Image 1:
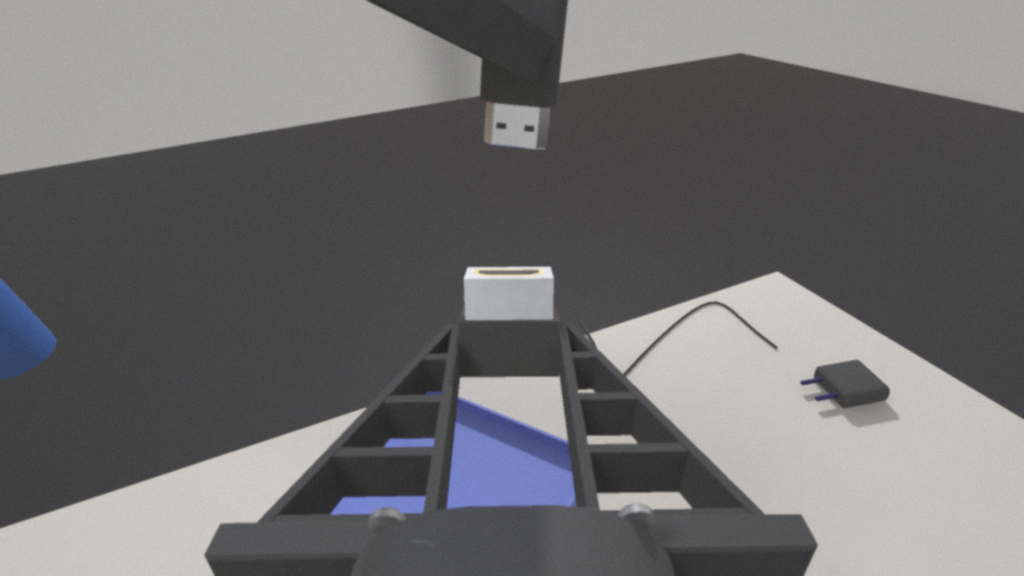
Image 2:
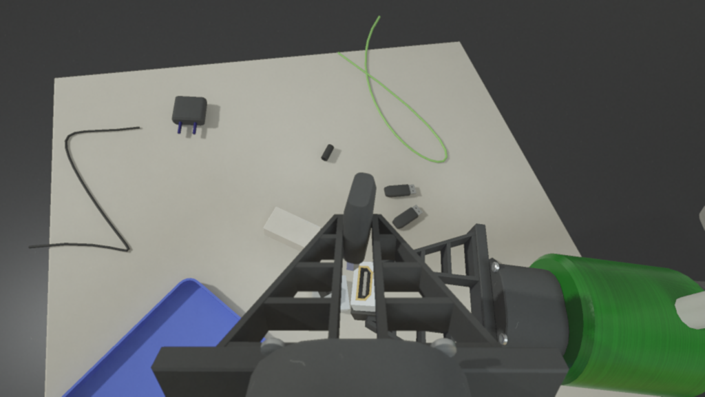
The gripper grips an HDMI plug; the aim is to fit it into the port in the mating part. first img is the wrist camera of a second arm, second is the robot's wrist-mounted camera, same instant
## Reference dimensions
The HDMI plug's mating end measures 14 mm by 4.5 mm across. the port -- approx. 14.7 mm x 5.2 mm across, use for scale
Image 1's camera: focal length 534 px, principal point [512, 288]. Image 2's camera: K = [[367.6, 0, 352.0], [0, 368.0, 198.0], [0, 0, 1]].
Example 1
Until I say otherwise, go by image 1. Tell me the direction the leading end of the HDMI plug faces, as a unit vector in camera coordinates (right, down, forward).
[-0.08, 0.90, 0.43]

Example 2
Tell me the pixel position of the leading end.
[515, 145]

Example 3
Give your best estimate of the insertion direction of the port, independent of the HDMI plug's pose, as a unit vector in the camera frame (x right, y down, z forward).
[0.01, 0.96, 0.27]

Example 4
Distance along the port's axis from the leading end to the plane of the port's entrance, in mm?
29 mm

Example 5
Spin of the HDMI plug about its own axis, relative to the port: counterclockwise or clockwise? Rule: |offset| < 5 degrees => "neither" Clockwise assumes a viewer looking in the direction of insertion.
clockwise

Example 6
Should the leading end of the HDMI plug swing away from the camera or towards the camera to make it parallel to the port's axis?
towards

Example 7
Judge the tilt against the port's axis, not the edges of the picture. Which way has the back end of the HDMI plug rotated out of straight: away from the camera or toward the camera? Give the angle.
Toward the camera, 9.6°

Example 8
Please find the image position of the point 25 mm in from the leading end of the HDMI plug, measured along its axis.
[524, 21]

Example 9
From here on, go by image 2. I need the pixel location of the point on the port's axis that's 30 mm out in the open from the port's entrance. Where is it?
[355, 258]

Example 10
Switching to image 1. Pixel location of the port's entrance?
[508, 272]

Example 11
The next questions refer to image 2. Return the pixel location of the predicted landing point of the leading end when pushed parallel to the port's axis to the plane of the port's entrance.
[364, 279]

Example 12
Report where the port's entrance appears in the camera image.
[364, 282]

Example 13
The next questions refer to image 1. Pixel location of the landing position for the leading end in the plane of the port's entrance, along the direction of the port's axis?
[515, 272]

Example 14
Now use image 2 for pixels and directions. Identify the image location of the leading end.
[356, 255]

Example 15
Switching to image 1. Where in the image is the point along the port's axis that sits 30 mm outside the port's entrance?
[507, 142]

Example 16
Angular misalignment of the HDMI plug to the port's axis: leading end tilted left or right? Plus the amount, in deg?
left, 4.9 degrees

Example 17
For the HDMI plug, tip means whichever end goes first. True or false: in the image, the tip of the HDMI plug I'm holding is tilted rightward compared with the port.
False
